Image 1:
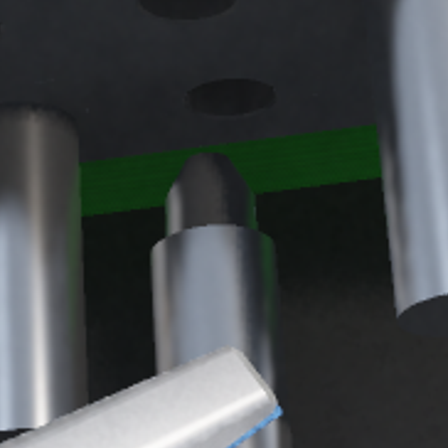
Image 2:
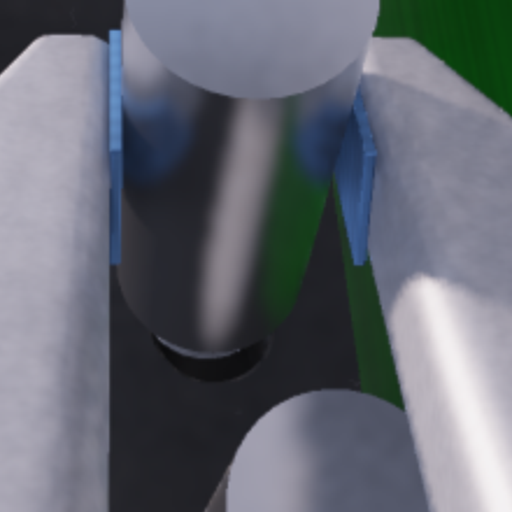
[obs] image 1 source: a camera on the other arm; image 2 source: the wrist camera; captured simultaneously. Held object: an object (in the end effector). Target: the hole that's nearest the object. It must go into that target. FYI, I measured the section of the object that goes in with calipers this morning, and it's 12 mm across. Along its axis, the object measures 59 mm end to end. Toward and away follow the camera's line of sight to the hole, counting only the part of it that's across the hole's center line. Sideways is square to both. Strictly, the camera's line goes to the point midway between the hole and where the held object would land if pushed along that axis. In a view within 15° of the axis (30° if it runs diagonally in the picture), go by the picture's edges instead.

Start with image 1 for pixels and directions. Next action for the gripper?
Tilt the object's back end 5° away from the camera, pivoting on its tip. Shift the object 3.8 mm right and 2.3 mm away from the camera. Then push it straight in.
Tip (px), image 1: [207, 163]
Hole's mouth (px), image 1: [230, 99]
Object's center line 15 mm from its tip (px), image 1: [214, 262]
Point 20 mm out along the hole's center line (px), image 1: [240, 232]
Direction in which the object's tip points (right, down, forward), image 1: [-0.13, -0.88, 0.46]
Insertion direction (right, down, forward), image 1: [-0.13, -0.91, 0.39]
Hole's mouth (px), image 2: [212, 321]
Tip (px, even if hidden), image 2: [201, 318]
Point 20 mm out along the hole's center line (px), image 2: [243, 245]
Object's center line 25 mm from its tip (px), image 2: [218, 208]
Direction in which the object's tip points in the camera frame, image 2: [-0.03, 0.54, 0.84]
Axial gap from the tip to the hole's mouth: 10.4 mm
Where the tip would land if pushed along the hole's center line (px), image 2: [187, 354]
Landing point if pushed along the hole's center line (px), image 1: [202, 94]
